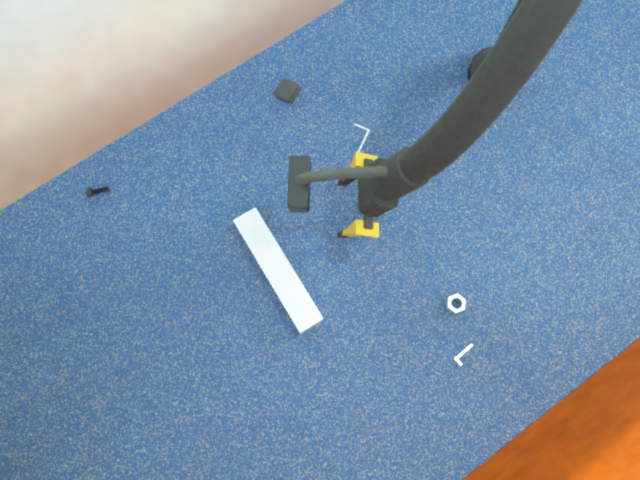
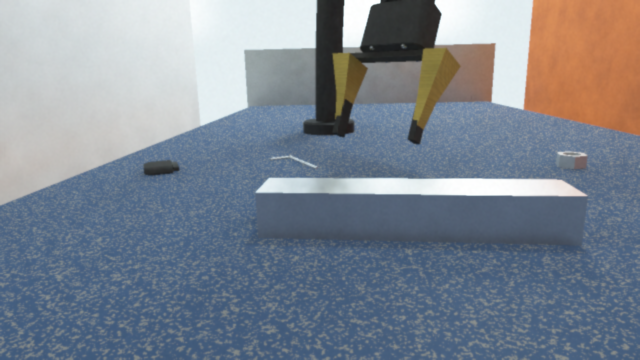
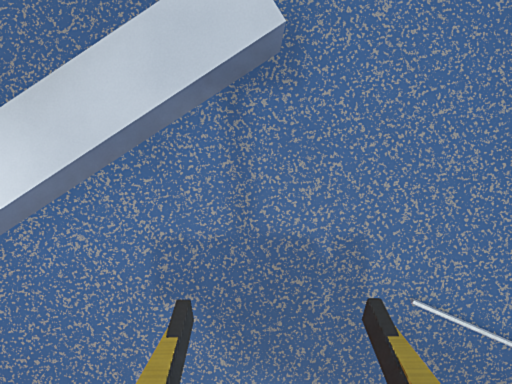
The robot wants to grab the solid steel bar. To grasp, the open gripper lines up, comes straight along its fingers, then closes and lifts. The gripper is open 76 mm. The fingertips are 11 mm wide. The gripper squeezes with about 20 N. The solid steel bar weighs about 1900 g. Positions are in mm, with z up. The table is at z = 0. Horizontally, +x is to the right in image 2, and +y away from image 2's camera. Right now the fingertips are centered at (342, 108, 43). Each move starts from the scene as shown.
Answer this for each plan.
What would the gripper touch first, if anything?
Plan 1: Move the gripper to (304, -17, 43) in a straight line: Nothing
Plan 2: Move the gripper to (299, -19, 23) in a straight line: The solid steel bar
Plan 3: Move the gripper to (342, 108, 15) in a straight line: Nothing
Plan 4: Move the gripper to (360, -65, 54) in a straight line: Nothing
